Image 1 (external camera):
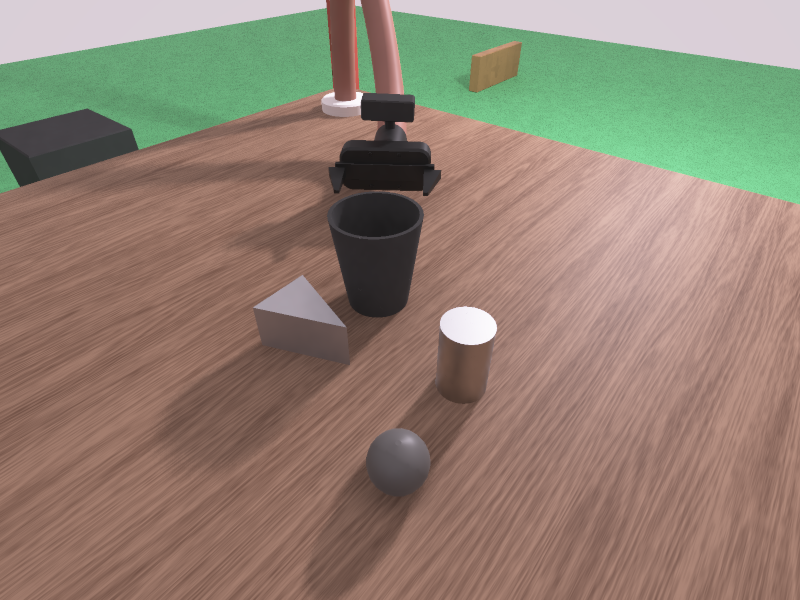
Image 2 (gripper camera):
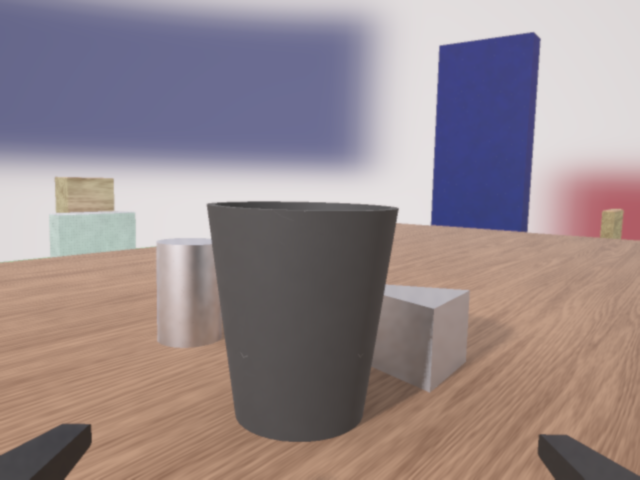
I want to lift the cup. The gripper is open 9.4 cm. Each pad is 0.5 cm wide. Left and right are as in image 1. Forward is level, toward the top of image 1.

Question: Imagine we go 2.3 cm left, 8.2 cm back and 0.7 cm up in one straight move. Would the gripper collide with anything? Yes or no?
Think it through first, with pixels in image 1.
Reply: Path of the gripper's tip: (380, 193) to (354, 225)
Height above the table: 5.0 cm to 5.7 cm
Nothing is in the way.
Answer: No
